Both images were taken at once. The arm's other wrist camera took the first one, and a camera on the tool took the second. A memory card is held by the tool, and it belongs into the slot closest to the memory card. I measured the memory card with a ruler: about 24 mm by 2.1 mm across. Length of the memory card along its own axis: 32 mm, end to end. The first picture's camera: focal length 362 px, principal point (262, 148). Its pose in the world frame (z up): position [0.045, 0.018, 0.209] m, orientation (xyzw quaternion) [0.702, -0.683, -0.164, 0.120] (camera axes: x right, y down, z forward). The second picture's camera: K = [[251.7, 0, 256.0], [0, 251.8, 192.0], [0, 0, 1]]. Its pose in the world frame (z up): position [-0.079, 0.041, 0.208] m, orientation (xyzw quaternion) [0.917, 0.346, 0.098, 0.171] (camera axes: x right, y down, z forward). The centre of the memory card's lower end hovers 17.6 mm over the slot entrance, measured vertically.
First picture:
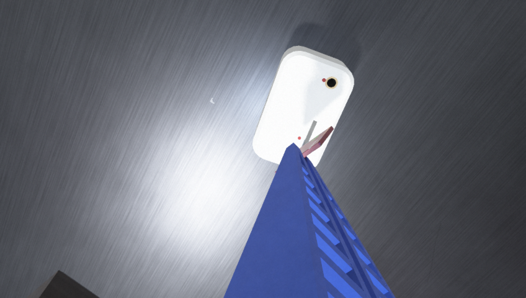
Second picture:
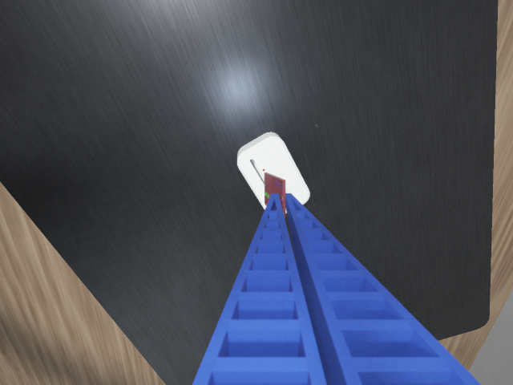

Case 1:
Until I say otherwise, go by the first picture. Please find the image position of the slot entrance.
(306, 140)
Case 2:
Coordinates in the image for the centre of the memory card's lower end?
(313, 140)
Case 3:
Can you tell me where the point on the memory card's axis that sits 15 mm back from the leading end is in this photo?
(306, 148)
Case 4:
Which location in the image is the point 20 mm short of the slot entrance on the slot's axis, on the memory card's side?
(308, 155)
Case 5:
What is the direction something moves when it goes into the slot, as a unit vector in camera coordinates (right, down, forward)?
[0.07, -0.39, 0.92]
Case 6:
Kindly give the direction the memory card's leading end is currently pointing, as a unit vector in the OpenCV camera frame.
[0.35, -0.28, 0.90]
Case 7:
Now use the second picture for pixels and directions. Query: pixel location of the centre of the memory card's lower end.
(265, 188)
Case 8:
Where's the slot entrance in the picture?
(258, 172)
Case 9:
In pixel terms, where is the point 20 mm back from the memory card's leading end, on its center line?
(276, 194)
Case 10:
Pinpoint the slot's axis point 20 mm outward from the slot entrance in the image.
(260, 181)
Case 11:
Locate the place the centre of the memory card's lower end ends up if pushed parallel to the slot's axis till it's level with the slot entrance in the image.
(263, 180)
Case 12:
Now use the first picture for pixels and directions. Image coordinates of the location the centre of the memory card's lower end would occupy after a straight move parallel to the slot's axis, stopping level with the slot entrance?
(311, 128)
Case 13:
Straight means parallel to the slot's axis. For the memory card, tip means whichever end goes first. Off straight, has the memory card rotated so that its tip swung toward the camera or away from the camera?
Away from the camera
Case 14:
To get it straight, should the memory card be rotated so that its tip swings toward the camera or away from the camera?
Toward the camera
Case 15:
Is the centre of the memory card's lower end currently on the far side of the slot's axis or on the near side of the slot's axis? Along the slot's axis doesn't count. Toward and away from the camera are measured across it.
Near side
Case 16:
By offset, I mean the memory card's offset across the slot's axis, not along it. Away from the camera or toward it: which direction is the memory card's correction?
Away from the camera.
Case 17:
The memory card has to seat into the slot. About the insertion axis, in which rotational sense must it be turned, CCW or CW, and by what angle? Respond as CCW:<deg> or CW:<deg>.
CCW:30
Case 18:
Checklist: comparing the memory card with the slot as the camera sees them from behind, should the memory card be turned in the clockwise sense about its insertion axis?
No
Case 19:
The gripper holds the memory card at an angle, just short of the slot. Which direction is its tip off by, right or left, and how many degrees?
Right, 15 degrees
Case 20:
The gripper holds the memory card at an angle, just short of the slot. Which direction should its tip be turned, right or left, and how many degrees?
Left, 15 degrees
